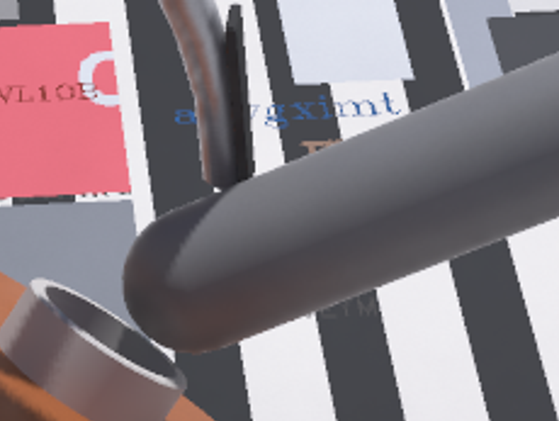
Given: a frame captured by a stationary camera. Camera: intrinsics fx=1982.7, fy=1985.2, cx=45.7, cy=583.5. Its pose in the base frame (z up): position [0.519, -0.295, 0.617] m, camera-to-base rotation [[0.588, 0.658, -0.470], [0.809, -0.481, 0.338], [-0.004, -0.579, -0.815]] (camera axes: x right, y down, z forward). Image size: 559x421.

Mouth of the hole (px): (110, 331)
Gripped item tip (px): (128, 307)
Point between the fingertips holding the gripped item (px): (429, 186)
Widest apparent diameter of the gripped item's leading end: 29 px
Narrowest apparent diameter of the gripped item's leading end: 5 px
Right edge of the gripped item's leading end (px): (134, 320)
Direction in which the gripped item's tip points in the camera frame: [-0.91, 0.33, 0.24]
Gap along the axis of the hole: 4 mm
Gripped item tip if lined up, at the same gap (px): (125, 310)
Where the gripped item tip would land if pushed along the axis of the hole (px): (114, 328)
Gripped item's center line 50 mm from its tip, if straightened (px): (311, 35)
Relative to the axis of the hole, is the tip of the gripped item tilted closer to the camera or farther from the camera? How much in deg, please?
Farther, 1°
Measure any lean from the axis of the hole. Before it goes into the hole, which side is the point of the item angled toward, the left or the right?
It's angled toward the left.
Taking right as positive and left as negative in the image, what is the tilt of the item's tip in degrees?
-34°
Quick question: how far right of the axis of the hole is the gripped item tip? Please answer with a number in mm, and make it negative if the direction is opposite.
0
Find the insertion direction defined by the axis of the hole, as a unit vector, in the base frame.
[0.05, -0.72, -0.70]
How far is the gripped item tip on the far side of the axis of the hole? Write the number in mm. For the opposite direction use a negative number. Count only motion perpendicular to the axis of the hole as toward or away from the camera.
4
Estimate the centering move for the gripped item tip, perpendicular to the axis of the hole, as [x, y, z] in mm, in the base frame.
[2.0, -2.3, 2.6]
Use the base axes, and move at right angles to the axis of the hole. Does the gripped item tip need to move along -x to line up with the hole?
No
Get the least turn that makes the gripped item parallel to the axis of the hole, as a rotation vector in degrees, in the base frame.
[18, -20, 21]
